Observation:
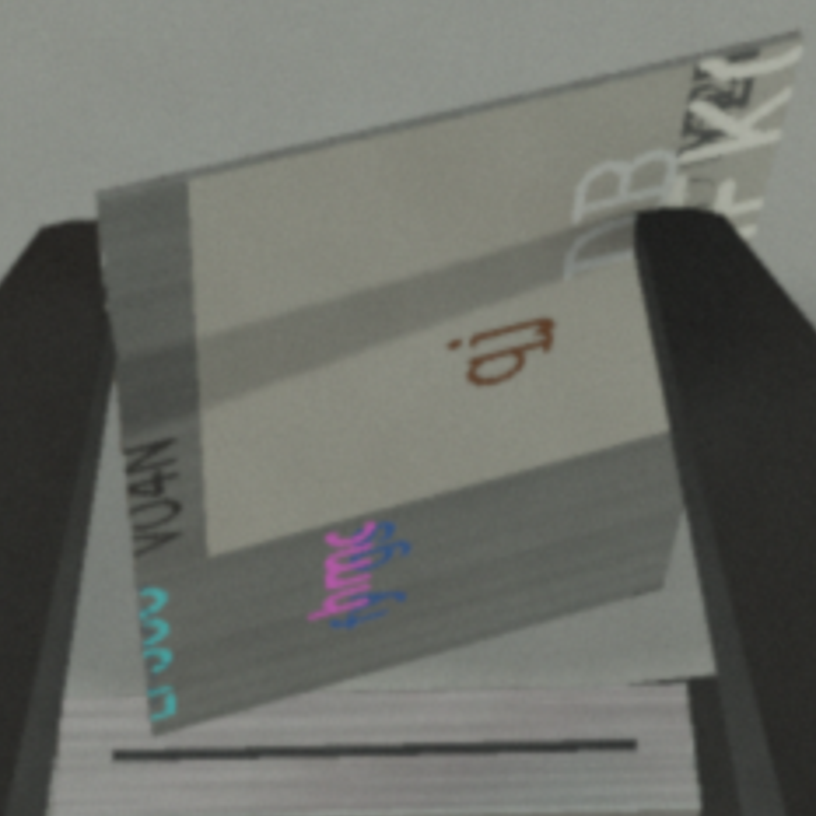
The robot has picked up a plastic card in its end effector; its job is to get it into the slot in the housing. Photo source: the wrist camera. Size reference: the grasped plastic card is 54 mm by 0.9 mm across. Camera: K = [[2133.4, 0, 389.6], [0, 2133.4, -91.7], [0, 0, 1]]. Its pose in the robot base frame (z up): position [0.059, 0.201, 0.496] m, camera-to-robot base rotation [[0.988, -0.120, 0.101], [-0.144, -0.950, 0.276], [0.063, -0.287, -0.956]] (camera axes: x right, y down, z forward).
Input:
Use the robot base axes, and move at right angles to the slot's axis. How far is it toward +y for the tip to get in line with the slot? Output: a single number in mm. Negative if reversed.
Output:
-3
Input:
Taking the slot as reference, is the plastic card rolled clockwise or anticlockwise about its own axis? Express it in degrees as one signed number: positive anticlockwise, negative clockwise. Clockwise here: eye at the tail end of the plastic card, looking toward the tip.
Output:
16.8
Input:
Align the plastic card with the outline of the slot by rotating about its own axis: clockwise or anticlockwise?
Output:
clockwise
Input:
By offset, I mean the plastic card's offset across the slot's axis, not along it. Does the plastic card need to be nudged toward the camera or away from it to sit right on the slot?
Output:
Toward it
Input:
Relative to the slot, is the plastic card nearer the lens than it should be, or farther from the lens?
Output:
Farther
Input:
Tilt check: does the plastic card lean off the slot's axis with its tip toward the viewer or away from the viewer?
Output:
toward
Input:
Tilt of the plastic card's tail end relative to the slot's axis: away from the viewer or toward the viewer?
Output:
away
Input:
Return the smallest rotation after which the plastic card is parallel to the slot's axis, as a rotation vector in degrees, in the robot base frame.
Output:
[1, -2, 1]
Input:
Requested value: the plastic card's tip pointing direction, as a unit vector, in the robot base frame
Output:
[-0.05, -0.47, -0.88]
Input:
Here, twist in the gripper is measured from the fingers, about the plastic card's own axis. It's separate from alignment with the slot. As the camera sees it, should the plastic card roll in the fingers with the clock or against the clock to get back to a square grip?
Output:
with the clock
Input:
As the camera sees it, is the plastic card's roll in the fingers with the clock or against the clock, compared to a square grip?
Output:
against the clock
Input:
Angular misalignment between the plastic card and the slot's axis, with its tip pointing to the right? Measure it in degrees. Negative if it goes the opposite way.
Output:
-2.5
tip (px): (414, 657)
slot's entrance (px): (374, 750)
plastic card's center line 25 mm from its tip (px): (425, 533)
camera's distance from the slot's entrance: 23.7 cm
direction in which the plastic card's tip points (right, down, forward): [-0.03, 0.71, 0.71]
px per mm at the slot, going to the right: 9.7
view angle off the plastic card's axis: 25.8°
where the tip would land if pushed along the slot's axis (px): (414, 708)
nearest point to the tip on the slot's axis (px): (372, 700)
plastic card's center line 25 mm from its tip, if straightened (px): (413, 541)
